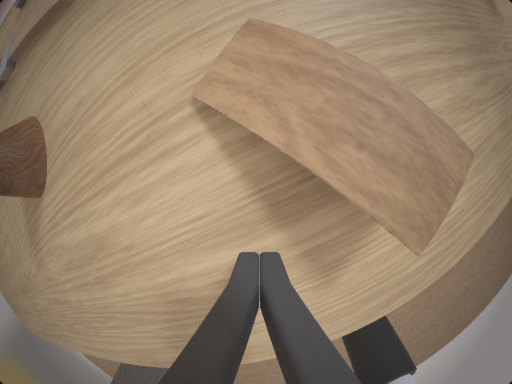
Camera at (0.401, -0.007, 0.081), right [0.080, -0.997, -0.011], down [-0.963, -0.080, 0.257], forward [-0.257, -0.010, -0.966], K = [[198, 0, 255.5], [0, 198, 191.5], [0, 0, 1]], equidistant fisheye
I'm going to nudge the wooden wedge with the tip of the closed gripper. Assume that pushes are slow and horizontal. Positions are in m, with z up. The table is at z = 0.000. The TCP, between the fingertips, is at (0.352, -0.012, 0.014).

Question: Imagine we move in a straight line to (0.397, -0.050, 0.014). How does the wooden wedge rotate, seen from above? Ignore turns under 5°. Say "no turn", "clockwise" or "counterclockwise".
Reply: counterclockwise

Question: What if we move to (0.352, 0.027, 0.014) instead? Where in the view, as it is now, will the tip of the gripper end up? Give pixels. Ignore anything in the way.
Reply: (169, 256)
